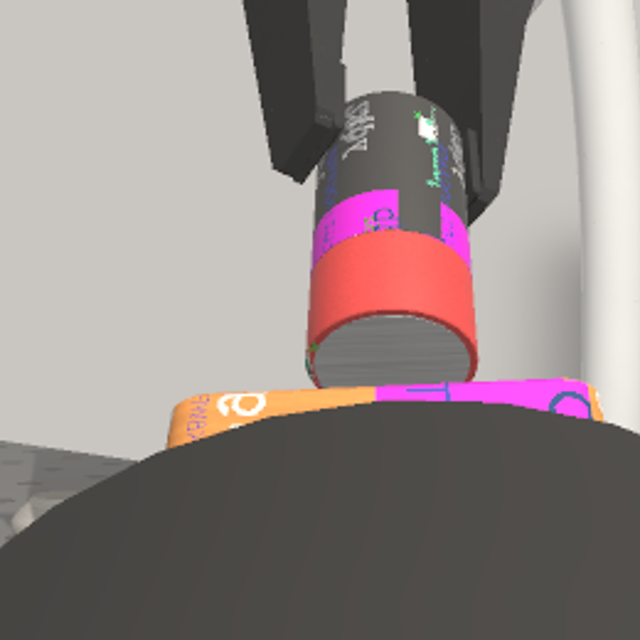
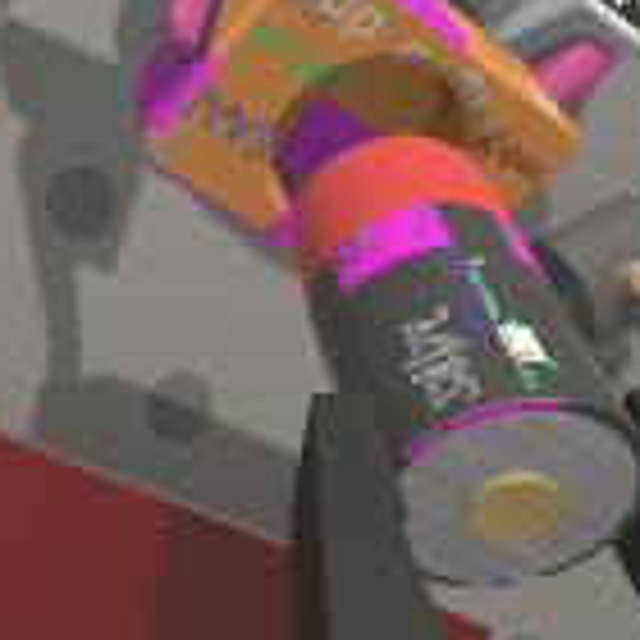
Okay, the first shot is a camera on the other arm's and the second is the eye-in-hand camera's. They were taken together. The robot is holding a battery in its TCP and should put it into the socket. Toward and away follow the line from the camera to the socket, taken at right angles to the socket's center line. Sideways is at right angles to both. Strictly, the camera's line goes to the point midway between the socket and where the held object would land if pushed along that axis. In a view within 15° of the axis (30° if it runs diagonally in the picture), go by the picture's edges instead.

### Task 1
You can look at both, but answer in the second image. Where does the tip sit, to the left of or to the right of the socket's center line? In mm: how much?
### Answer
2.2 mm left
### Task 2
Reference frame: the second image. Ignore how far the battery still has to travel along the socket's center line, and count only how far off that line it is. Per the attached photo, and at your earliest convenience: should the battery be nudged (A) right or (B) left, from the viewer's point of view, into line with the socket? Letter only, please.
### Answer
A
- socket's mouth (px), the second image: (374, 156)
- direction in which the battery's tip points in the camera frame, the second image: [0.01, -0.61, 0.79]
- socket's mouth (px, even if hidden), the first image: (376, 465)
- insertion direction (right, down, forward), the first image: [0.05, 0.79, -0.62]
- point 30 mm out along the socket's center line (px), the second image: (431, 275)
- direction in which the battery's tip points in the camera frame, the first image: [0.05, 0.78, -0.62]
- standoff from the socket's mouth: 18.1 mm
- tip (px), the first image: (392, 366)
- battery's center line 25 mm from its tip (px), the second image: (438, 340)
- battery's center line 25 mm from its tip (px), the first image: (391, 247)
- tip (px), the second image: (386, 222)
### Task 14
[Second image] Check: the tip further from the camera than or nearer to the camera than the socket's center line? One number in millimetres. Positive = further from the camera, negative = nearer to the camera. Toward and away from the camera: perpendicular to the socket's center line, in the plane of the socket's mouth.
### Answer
-1.5
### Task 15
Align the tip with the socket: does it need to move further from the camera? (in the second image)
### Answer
yes
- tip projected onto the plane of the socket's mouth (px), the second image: (356, 155)
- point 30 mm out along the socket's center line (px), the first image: (376, 301)
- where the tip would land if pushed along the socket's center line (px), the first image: (393, 470)
